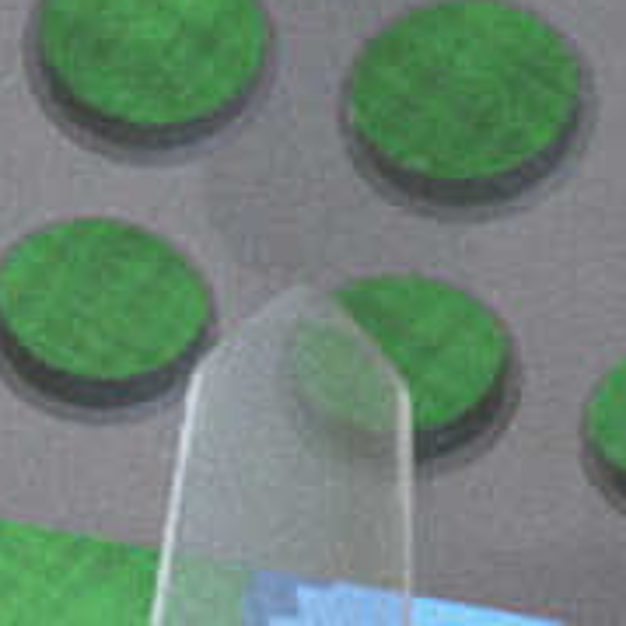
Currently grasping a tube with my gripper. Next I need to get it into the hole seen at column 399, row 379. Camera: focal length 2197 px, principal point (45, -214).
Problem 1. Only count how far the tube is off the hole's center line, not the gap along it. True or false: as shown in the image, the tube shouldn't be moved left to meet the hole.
True
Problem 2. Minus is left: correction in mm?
7.8 mm
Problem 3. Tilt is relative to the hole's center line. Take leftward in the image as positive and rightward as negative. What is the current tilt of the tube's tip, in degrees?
-3.9°
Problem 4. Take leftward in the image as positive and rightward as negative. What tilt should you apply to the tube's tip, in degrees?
3.9°
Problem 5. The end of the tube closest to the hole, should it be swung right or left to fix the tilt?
It should be swung left.
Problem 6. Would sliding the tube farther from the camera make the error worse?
No
